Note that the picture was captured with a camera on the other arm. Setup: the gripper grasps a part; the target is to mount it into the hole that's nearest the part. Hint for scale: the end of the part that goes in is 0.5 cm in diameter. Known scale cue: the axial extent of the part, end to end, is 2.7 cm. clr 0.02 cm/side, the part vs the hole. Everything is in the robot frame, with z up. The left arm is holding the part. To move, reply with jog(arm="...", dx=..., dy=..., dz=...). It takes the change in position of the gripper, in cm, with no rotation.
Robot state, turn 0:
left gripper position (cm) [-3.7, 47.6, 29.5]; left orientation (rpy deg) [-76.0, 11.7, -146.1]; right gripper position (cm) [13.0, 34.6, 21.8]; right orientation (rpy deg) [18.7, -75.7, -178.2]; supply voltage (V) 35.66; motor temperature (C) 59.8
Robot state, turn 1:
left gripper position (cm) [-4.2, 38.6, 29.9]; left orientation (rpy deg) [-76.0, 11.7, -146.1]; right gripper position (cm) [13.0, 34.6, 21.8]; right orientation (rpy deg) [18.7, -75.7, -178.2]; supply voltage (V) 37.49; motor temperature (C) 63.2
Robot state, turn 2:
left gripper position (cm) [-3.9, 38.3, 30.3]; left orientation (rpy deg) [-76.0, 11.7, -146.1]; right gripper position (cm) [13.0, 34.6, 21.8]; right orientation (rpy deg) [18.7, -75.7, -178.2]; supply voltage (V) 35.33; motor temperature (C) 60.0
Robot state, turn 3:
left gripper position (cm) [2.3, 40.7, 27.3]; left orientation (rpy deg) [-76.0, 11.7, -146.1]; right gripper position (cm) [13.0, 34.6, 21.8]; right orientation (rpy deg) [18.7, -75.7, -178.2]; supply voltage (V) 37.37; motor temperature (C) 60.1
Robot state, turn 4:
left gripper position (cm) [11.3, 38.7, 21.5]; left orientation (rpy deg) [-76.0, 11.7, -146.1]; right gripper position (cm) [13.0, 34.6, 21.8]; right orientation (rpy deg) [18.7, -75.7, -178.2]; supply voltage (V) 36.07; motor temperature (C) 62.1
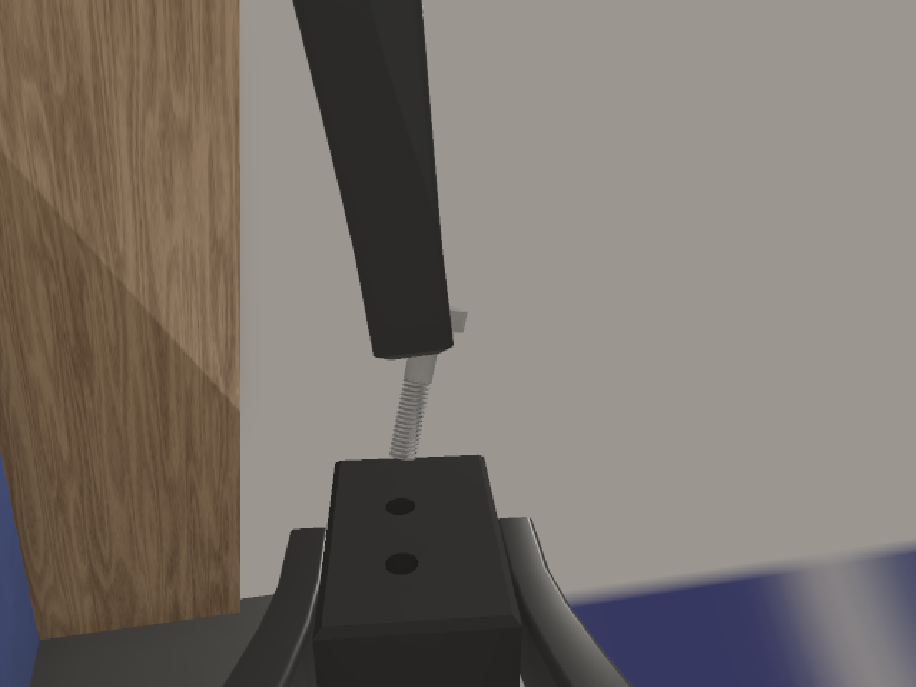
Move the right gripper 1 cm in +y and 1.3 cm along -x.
jog(arm="right", dx=-1.3, dy=1.0, dz=0.0)

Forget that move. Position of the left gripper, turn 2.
[-3.9, 38.3, 30.3]

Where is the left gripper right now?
[11.3, 38.7, 21.5]
